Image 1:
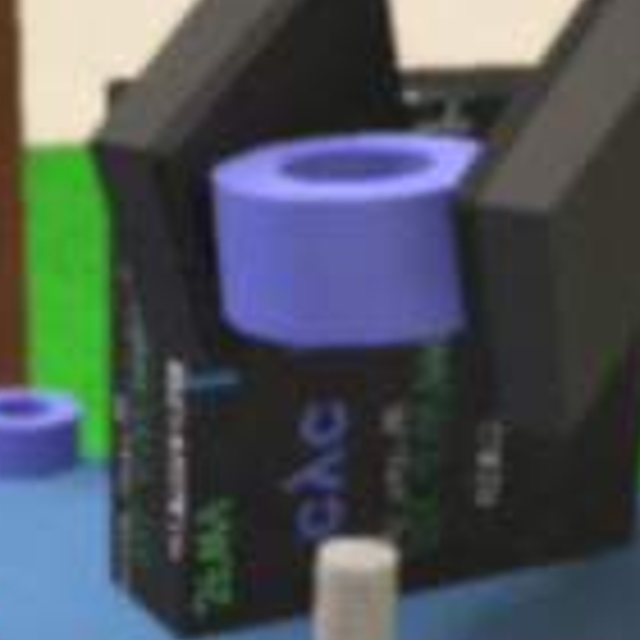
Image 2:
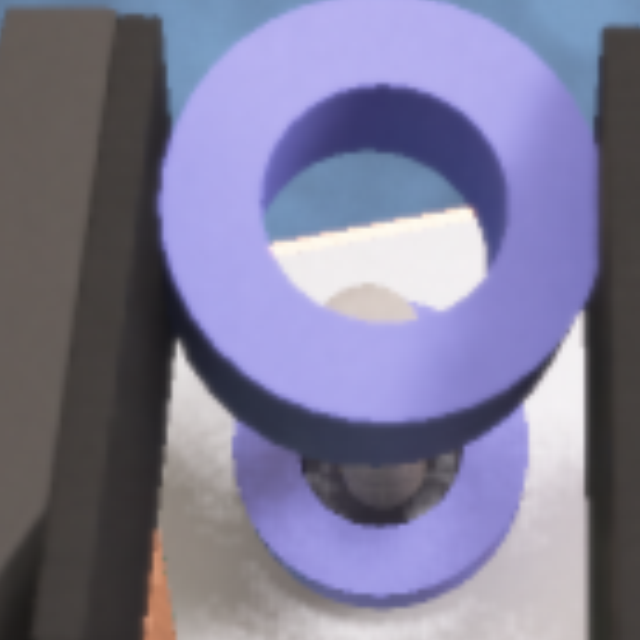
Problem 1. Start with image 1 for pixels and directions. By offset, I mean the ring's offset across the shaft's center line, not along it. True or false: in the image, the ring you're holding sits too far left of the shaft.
True

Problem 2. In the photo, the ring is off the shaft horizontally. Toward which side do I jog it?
The right side

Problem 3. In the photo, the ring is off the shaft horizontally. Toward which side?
The left side

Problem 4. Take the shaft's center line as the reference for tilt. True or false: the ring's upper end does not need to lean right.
false

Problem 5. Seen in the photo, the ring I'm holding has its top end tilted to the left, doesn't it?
Yes
